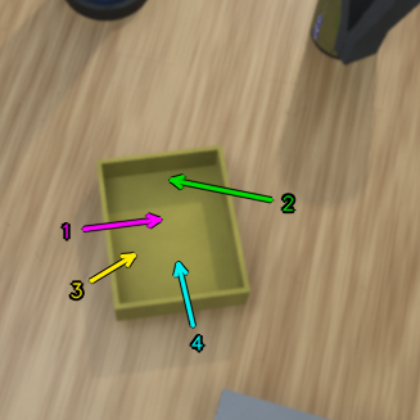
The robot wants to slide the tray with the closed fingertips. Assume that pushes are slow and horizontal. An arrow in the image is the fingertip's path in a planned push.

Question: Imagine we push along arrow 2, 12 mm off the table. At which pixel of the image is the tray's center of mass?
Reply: [170, 233]

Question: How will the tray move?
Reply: It slides, and turns counterclockwise by about 35° (seen from above).
